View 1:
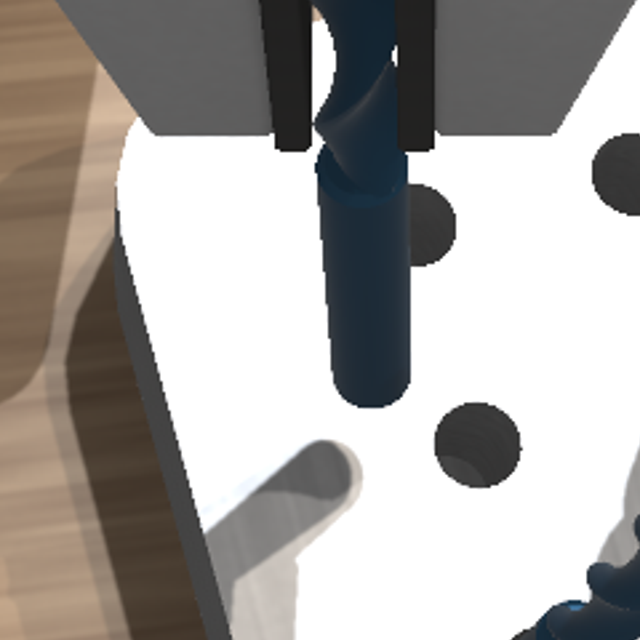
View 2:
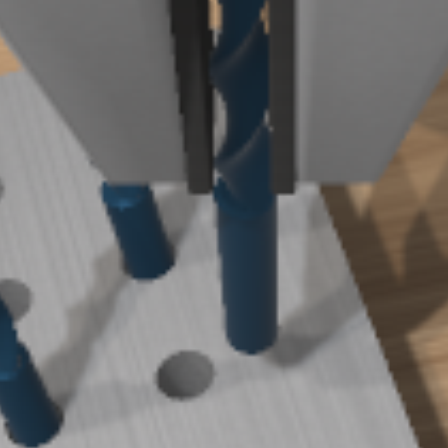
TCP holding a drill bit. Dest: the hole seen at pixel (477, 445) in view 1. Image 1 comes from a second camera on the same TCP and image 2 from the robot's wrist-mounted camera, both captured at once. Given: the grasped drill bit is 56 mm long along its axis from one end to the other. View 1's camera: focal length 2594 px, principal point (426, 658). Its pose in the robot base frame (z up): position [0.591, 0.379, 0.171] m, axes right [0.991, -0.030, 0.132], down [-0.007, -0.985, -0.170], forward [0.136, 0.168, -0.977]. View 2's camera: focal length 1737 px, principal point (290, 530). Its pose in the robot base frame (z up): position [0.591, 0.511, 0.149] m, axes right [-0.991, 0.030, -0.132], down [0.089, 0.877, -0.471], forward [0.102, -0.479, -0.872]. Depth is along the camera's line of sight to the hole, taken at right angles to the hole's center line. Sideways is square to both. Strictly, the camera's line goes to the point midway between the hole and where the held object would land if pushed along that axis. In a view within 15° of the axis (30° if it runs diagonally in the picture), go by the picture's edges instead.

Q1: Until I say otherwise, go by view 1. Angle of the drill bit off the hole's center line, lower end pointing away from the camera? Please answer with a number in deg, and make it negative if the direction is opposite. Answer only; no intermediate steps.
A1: -5

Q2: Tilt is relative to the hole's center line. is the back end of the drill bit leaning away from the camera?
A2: yes

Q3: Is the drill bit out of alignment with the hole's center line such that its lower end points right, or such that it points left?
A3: Right

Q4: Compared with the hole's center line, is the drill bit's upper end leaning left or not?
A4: Yes

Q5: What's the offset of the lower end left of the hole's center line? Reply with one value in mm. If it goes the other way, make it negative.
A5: 7.6

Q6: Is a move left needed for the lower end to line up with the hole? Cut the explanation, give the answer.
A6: No

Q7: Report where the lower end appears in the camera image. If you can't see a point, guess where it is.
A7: (371, 376)

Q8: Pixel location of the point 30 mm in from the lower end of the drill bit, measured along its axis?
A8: (359, 108)

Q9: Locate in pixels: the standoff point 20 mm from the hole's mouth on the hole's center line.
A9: (532, 354)

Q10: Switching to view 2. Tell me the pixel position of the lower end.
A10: (251, 332)

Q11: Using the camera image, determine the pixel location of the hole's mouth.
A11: (185, 375)

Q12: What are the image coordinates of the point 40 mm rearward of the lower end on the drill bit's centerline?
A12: (239, 73)

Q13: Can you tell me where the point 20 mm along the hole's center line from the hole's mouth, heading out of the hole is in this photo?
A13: (140, 245)

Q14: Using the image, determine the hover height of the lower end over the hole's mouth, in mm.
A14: 8.5 mm

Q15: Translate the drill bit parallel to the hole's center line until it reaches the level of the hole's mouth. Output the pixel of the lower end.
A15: (265, 384)

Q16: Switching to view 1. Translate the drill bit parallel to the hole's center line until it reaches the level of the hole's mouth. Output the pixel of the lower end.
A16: (356, 414)

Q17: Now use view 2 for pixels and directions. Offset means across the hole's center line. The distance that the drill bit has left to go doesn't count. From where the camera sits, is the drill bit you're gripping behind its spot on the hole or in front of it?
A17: In front

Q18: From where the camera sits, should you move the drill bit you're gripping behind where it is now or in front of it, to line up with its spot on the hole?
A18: Behind
